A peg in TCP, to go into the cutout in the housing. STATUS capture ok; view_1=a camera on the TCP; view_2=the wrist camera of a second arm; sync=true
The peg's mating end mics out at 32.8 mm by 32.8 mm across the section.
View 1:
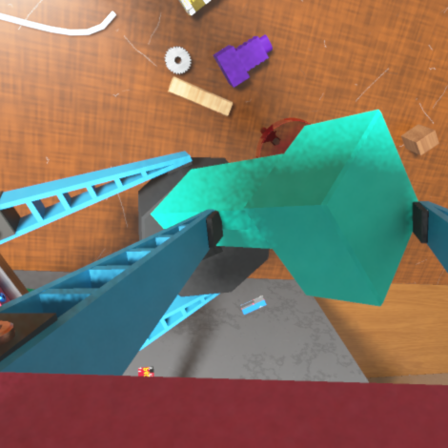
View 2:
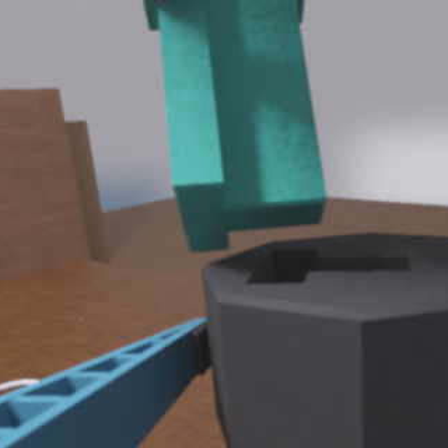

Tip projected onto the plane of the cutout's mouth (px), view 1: (186, 206)
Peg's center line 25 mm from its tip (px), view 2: (242, 125)
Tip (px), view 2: (254, 219)
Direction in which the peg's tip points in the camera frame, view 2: [0.13, 0.96, -0.26]

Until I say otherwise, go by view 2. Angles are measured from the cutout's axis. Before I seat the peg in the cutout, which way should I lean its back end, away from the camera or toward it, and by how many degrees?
Toward the camera, by 35 degrees.

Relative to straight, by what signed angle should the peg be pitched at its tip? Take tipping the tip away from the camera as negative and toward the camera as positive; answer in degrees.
-35°

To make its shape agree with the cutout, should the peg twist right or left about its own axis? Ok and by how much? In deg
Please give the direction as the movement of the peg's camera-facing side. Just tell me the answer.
15 degrees left

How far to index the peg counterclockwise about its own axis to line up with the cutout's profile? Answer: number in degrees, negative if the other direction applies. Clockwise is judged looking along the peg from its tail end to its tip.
-15
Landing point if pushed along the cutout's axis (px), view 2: (257, 267)
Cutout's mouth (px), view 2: (333, 264)
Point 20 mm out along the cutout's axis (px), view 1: (208, 248)

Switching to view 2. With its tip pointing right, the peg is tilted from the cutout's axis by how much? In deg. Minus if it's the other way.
5

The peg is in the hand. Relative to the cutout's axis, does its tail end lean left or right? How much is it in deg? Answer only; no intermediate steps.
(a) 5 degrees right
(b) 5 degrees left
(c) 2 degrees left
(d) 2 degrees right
b
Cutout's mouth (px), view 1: (201, 232)

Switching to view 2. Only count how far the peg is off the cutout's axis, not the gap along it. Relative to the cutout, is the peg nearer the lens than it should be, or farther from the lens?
Farther

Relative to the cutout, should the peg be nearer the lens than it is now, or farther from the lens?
Nearer
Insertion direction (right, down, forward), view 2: [0.04, 0.94, 0.34]
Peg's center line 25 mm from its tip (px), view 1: (221, 213)

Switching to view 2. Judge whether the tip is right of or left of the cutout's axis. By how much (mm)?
18 mm left

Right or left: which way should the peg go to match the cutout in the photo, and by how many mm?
Right, 18 mm
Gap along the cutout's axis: 11 mm
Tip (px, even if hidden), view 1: (190, 214)

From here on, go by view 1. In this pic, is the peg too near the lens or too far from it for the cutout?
Too near

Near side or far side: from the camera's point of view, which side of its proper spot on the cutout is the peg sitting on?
Near side

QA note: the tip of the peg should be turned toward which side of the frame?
Right

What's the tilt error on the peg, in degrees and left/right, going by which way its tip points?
33° left
